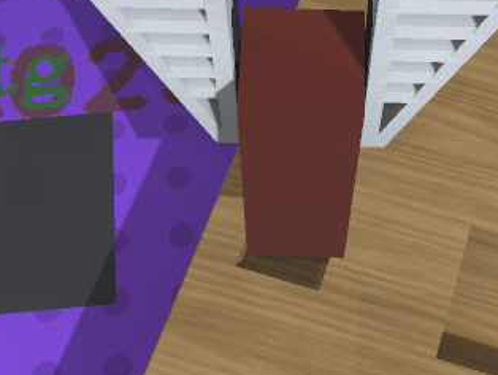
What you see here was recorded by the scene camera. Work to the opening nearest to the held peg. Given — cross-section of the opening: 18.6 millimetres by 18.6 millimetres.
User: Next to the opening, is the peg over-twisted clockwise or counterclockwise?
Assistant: counterclockwise
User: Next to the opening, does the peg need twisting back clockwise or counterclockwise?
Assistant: clockwise
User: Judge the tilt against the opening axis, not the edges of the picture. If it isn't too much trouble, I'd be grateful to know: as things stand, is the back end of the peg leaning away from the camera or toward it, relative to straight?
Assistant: Toward
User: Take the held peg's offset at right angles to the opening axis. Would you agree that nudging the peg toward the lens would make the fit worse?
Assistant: Yes
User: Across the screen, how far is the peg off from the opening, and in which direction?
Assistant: 1.3 mm to the right
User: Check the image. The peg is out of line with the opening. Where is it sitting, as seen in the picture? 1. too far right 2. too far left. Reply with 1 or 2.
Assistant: 1
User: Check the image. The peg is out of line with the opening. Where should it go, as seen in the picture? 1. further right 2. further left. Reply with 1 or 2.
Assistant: 2
